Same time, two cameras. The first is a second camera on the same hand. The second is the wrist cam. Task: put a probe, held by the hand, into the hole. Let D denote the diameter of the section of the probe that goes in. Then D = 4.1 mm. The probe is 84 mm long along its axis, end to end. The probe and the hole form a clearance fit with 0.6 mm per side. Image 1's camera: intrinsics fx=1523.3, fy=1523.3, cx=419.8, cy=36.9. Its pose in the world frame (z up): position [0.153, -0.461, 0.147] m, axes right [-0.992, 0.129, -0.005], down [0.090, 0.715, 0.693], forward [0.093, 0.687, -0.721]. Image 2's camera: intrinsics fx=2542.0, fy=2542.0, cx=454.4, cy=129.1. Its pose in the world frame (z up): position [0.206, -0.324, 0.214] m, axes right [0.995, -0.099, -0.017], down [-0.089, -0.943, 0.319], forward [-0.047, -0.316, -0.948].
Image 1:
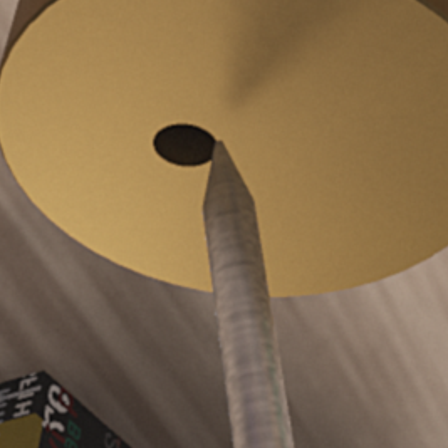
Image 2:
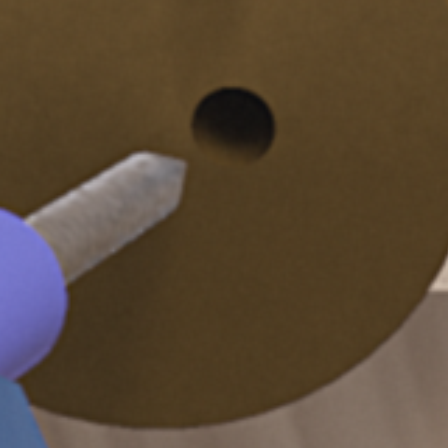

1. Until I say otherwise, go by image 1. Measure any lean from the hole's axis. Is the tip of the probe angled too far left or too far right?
Too far left
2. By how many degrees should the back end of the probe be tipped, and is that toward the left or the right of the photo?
13°, toward the left.
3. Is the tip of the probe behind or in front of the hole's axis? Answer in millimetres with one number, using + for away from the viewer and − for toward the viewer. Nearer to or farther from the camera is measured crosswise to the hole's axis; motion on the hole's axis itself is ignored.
-3
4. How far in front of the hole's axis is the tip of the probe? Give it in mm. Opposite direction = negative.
3
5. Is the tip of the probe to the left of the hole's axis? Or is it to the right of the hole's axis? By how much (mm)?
Right, 3 mm
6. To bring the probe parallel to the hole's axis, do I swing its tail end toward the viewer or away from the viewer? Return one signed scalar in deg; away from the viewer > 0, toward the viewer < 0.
-5
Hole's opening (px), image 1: (185, 145)
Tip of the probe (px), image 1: (219, 142)
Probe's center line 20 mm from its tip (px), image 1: (252, 366)
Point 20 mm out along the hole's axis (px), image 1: (153, 352)
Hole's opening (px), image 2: (233, 126)
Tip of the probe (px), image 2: (181, 165)
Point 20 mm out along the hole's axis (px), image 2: (197, 242)
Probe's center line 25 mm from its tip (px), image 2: (29, 262)
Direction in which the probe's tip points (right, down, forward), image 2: [0.22, -0.19, 0.96]
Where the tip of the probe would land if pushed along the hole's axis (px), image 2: (184, 157)
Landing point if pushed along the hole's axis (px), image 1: (221, 127)
